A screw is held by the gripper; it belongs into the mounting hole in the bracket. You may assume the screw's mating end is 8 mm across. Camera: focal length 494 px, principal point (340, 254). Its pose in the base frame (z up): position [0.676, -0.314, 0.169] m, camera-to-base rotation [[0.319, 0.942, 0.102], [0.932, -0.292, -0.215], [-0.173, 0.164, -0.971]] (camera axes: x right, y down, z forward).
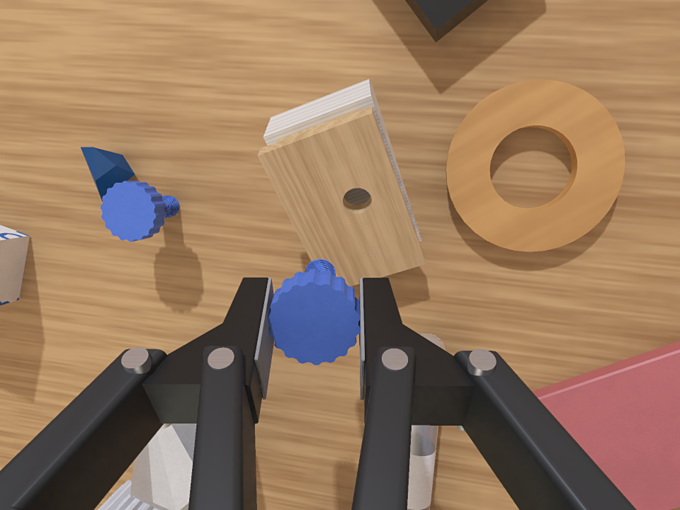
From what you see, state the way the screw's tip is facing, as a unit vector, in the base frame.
[-0.25, -0.08, -0.96]

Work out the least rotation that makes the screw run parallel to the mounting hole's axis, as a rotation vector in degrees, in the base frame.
[4, 12, -2]

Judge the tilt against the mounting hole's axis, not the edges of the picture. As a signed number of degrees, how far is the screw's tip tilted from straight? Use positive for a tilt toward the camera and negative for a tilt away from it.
-12°

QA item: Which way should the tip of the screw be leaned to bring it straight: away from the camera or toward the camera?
The tip should be leaned 12° toward the camera.

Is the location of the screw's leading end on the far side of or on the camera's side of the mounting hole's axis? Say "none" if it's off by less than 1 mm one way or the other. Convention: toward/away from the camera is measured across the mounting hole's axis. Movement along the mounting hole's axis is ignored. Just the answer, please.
far side

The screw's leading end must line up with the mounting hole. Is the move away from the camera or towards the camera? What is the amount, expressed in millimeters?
towards, 6 mm

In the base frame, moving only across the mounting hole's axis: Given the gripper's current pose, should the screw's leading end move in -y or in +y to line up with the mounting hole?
+y

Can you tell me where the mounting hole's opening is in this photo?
(357, 201)

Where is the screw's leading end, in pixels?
(320, 272)

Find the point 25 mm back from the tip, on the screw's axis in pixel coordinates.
(314, 321)

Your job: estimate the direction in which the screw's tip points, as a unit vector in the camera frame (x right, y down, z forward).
[0.01, -0.37, 0.93]

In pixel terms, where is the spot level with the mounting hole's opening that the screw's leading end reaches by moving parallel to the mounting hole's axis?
(324, 218)

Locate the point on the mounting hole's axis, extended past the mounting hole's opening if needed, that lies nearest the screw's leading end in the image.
(358, 253)
